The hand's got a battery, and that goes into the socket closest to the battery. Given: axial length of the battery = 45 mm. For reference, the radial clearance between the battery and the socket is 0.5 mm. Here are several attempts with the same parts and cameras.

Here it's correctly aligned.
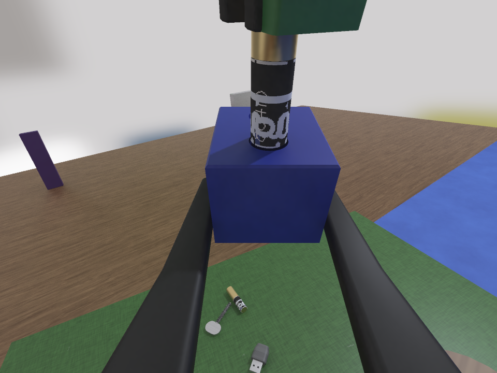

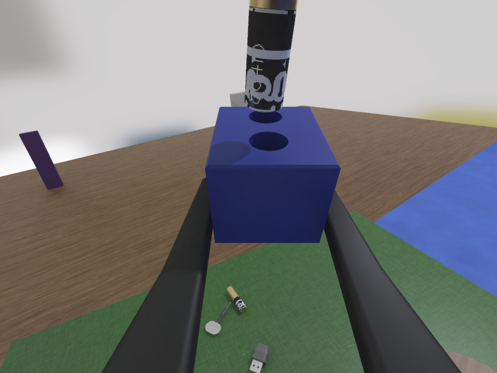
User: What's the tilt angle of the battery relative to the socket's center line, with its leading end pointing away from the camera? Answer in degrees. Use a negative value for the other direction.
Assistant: 0

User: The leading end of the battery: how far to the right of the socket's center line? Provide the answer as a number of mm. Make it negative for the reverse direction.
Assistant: -2

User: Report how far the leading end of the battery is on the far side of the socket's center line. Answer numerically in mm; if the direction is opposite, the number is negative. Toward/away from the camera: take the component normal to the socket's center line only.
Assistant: +3

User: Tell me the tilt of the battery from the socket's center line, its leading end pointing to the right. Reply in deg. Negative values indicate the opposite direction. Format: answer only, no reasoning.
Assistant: -3
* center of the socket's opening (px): [268, 140]
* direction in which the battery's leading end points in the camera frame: [-0.06, 0.78, 0.63]

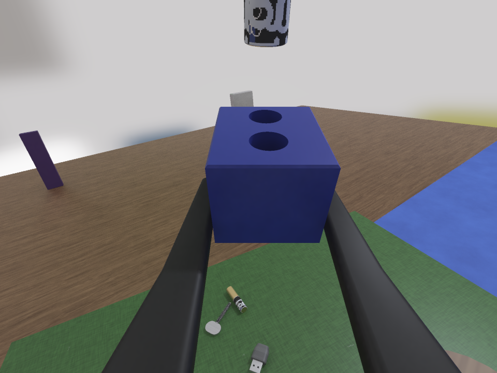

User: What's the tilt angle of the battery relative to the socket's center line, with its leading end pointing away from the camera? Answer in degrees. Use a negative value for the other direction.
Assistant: 0

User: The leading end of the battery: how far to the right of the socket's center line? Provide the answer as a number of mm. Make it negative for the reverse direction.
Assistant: -2

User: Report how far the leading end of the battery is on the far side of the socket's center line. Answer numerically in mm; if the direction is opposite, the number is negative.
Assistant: +5

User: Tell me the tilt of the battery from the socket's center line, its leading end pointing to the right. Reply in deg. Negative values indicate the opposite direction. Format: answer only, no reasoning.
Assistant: 0
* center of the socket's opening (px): [268, 140]
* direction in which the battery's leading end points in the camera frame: [0.00, 0.78, 0.63]
